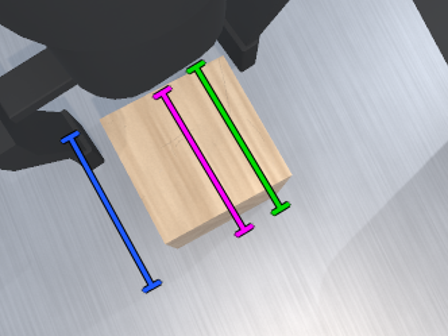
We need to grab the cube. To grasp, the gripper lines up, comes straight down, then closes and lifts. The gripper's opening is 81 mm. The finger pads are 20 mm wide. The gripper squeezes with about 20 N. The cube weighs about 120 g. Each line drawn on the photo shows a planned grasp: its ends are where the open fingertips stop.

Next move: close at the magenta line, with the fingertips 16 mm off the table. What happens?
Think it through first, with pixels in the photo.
Open fingertips: (162, 92) and (244, 230)
Way in: clear.
The fingers overlap it by 42 mm from their tips.
Width at the pads: 57 mm
Once gripped, the pads press on it head-on.
Weight: about 120 g
Center of mass: (198, 162), 4 mm horizontally from the middle of where it's gripped
The pads can hold that.
Answer: It's held firmly, and lifts cleanly.
